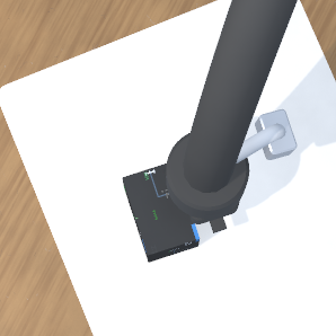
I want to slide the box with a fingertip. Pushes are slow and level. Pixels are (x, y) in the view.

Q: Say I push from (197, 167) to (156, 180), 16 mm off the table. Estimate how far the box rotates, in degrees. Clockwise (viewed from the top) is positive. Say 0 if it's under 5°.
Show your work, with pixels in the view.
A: In the view, it goes mostly left.
The center of mass is at (161, 212).
The push's line passes above the center of mass.
Pushing left, above the center of mass, turns it counterclockwise.
Answer: -28
